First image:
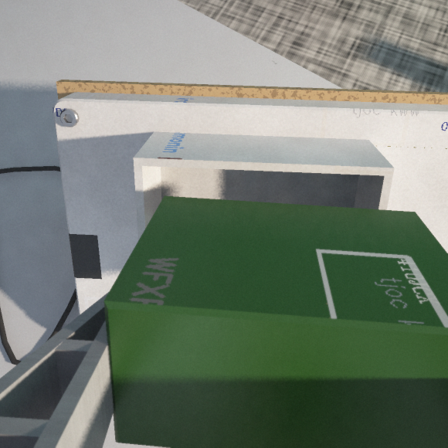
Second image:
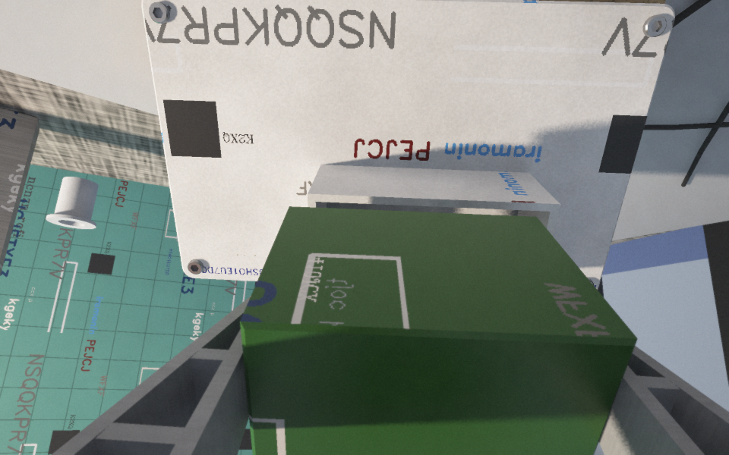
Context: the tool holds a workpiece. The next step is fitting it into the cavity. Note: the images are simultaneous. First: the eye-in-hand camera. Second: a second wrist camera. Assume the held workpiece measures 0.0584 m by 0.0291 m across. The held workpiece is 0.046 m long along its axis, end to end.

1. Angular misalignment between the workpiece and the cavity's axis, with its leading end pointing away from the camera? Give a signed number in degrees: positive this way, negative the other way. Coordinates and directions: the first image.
1
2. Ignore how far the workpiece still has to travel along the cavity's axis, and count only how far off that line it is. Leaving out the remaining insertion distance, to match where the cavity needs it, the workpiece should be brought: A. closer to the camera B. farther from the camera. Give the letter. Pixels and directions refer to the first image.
A
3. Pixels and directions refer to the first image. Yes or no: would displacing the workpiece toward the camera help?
Yes
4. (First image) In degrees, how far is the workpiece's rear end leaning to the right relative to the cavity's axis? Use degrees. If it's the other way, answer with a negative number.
-1
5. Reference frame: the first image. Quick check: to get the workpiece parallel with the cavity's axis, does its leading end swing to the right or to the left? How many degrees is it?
Left, 1 deg
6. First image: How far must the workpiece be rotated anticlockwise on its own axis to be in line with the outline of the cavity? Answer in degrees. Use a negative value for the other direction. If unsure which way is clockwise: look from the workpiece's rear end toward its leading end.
1
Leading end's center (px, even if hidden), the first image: (282, 256)
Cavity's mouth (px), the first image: (258, 227)
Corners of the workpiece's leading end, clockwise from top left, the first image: (168, 197), (410, 213), (388, 312), (169, 295)
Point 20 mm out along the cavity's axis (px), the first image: (259, 265)
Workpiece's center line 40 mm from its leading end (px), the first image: (290, 370)
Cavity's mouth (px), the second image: (426, 259)
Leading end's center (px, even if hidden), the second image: (407, 263)
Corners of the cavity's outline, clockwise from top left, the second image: (315, 201), (550, 211), (528, 312), (317, 302)
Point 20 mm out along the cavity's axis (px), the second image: (434, 300)
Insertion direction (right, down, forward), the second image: [0.05, -0.41, 0.91]
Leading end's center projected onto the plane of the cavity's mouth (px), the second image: (405, 246)
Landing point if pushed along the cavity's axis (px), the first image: (280, 239)
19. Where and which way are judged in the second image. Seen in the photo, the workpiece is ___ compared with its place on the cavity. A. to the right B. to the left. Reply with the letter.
B
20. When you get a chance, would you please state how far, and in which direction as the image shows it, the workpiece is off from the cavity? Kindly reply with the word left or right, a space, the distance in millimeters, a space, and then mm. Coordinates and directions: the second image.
left 5.1 mm
